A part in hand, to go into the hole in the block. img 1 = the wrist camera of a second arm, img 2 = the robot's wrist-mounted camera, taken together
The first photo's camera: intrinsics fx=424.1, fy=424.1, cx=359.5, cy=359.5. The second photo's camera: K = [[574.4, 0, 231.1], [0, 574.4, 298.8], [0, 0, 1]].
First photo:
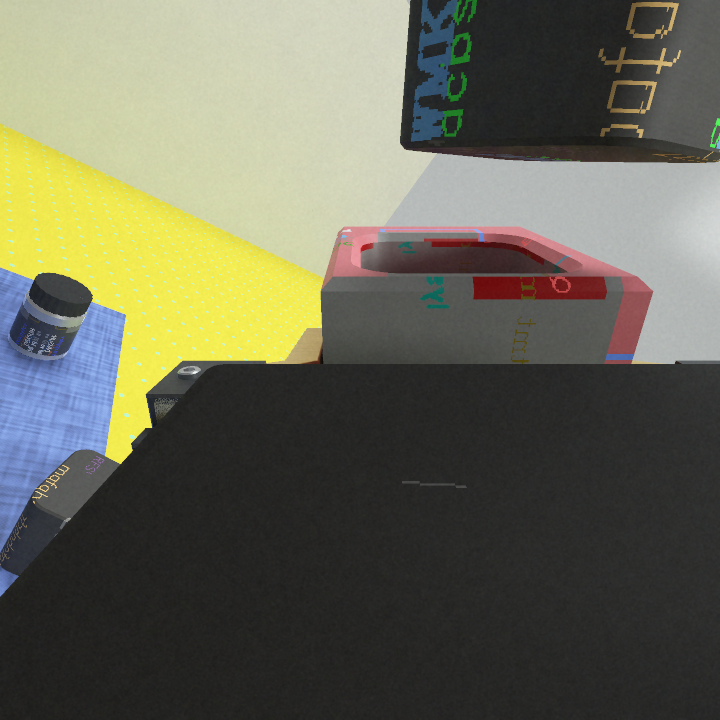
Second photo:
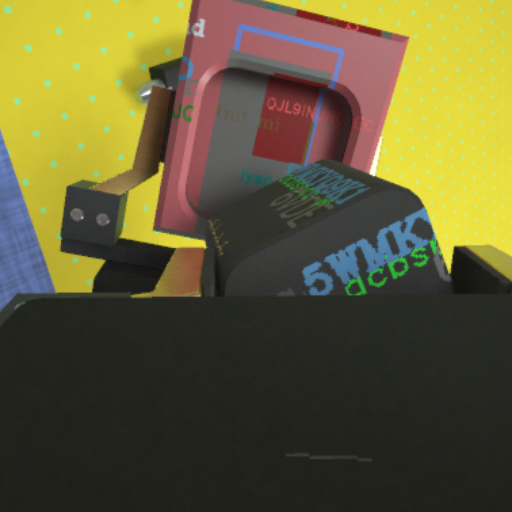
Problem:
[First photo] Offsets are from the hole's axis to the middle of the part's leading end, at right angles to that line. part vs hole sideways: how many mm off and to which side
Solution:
17 mm, right
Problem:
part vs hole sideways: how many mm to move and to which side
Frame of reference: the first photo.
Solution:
17 mm, left
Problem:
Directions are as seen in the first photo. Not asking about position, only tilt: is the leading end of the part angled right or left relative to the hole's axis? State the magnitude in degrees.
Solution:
2 deg left
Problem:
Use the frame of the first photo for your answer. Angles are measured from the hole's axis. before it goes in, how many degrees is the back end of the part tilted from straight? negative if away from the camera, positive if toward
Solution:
-2°
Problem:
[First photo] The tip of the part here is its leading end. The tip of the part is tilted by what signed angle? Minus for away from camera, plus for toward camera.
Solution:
+2°
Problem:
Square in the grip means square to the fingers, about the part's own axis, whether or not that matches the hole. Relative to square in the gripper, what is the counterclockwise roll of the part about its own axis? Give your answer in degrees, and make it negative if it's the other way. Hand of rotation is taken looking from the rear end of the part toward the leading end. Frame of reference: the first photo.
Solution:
26
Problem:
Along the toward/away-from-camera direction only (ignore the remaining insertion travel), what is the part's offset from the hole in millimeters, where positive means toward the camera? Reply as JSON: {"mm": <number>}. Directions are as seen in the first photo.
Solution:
{"mm": 17}
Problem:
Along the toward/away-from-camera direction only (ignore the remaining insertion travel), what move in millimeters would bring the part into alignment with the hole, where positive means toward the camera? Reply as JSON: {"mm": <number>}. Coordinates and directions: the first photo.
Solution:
{"mm": -17}
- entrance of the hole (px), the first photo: (452, 249)
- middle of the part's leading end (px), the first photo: (552, 155)
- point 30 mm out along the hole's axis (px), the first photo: (465, 100)
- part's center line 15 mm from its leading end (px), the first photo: (574, 48)
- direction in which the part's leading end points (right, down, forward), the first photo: [-0.05, 0.91, 0.40]
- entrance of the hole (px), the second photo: (268, 157)
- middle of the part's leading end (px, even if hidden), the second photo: (298, 255)
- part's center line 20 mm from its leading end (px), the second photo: (317, 277)
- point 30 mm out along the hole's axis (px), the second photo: (283, 172)
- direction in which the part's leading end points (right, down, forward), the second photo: [-0.11, -0.33, 0.94]
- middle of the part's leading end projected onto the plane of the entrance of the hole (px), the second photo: (287, 236)
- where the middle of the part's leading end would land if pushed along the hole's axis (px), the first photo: (532, 270)
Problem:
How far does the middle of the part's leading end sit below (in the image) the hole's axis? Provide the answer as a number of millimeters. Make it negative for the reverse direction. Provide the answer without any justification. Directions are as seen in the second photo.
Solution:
23
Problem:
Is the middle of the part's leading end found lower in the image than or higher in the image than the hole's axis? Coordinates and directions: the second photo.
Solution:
lower
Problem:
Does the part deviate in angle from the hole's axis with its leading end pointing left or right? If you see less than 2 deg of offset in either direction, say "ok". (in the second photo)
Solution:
left
